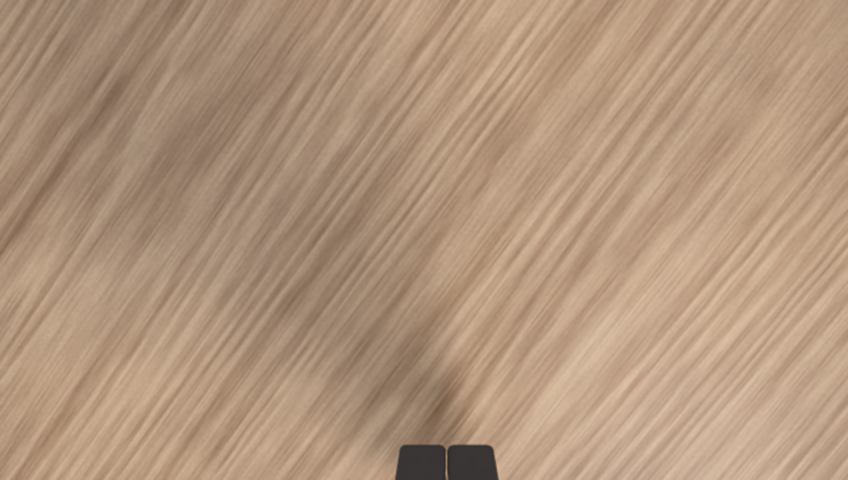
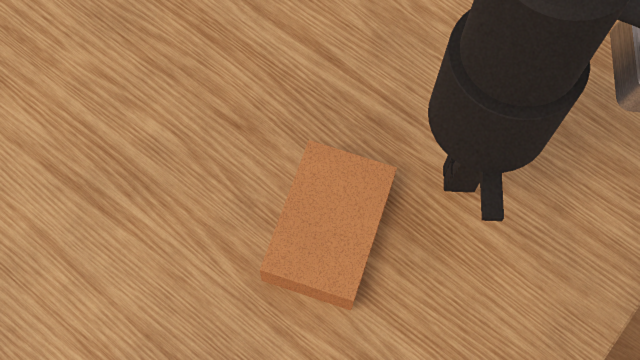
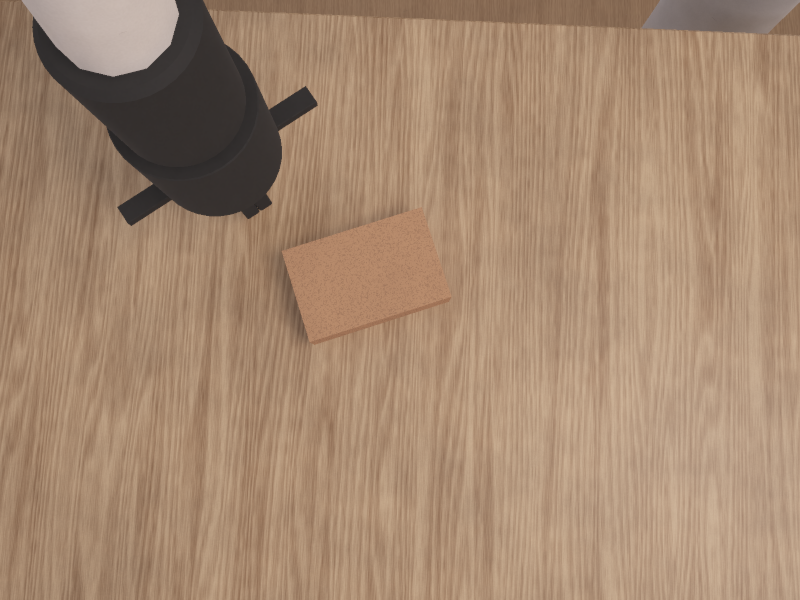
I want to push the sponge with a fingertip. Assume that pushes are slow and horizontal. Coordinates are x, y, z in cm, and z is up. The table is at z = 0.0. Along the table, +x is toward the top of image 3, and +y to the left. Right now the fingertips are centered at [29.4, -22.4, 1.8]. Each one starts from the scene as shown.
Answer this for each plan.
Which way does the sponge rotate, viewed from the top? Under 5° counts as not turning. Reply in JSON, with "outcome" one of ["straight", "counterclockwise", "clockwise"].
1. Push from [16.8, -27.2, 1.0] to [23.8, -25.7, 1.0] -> {"outcome": "clockwise"}
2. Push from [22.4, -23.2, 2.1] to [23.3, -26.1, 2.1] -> {"outcome": "straight"}
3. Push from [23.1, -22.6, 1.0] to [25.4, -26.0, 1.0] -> {"outcome": "clockwise"}
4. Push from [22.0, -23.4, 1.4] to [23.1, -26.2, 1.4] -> {"outcome": "straight"}
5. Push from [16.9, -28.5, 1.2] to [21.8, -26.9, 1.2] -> {"outcome": "clockwise"}
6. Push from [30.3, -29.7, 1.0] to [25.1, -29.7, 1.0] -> {"outcome": "straight"}
